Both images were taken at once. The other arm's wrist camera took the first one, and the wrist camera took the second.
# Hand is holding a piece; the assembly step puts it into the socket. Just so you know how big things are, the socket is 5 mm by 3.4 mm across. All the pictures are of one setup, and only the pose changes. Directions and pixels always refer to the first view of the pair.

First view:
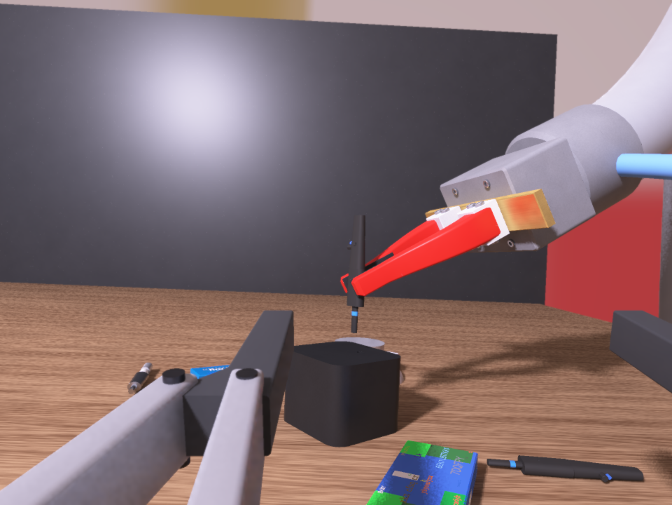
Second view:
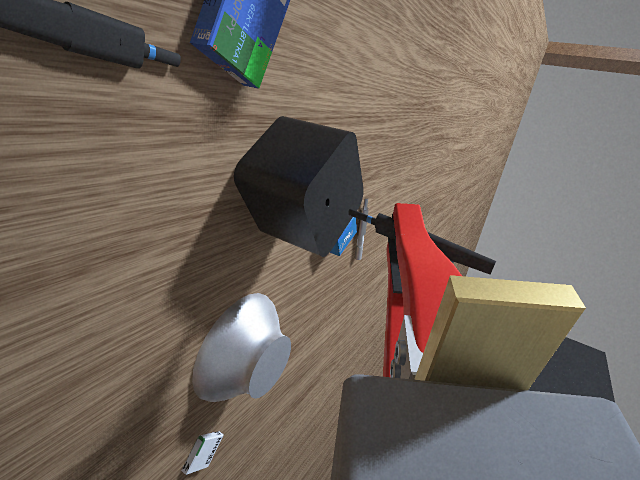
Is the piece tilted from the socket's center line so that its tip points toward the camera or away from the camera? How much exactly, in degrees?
Toward, 2°

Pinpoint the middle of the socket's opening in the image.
(360, 352)

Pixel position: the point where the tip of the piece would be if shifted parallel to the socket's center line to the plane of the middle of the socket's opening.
(353, 351)

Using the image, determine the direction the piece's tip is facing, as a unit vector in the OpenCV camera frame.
[-0.05, 1.00, -0.03]

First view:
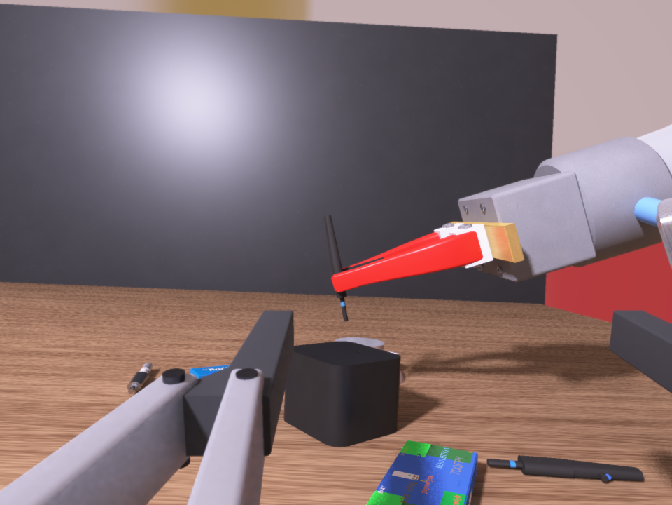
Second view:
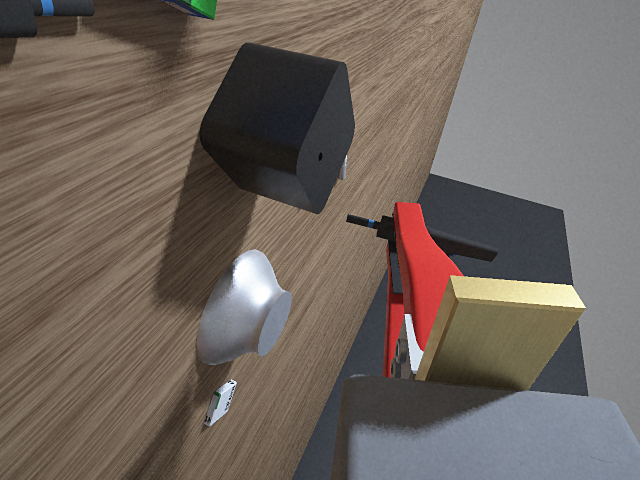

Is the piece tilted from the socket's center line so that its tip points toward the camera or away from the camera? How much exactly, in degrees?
Toward, 3°

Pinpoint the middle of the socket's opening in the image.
(360, 352)

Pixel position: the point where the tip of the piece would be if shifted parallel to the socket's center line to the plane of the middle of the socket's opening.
(345, 341)

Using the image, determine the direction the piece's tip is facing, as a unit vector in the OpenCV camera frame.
[0.18, 0.98, -0.06]

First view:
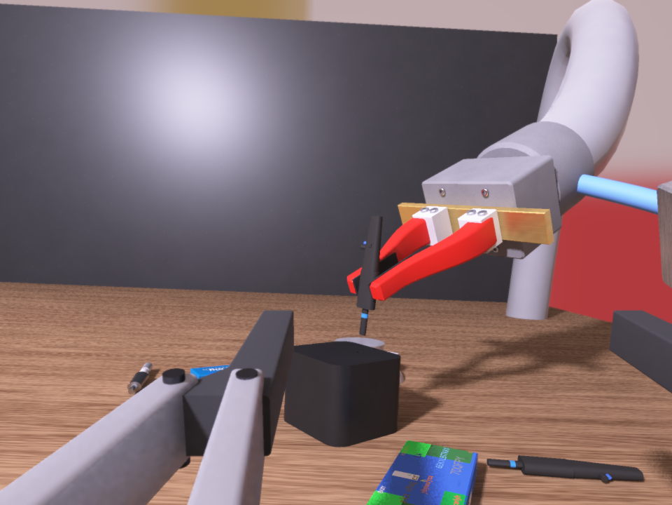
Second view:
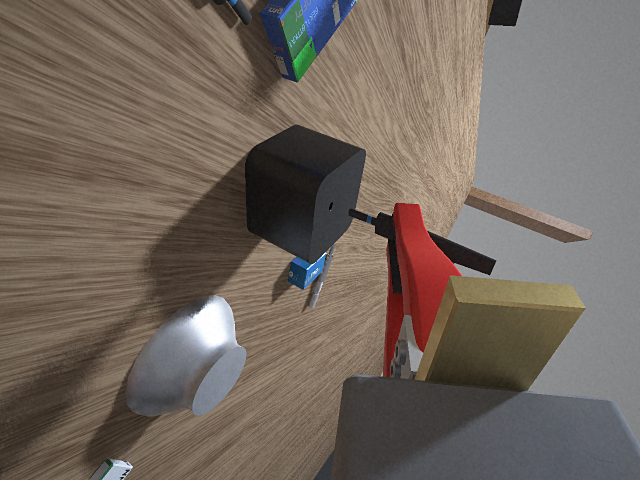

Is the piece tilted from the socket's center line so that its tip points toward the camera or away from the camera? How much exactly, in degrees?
Away, 2°

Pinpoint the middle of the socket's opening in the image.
(360, 352)

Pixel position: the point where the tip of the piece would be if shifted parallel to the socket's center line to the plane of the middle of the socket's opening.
(361, 352)

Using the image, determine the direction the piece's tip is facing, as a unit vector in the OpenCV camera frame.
[-0.12, 0.99, 0.05]
